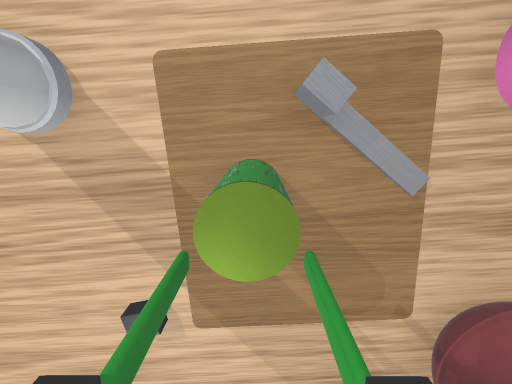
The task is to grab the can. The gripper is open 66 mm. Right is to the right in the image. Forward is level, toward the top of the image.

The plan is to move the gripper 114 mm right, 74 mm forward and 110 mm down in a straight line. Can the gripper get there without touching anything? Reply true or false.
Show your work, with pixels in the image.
Path of the gripper's tip: (246, 260) to (371, 129)
Height above the table: 134 mm to 24 mm
After 19 mm, a finger hits the can at (213, 232).
Answer: false
